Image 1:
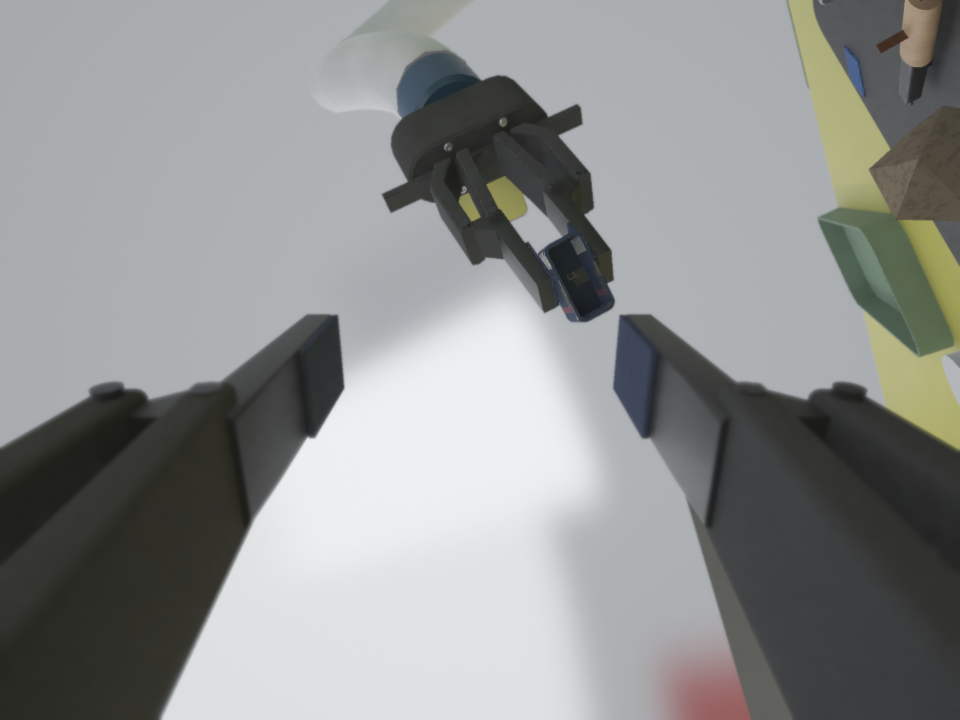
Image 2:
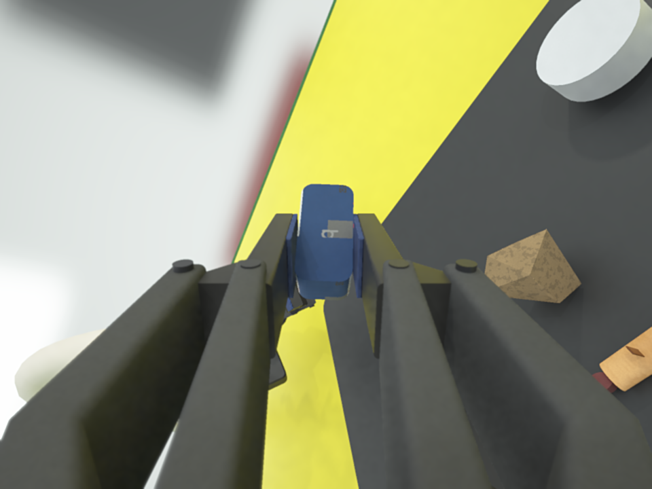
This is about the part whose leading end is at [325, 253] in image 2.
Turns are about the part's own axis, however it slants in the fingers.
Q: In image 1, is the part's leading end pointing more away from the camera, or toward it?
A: Toward
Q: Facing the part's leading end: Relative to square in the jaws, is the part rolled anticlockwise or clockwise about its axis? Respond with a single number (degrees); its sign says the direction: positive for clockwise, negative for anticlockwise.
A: -2.7
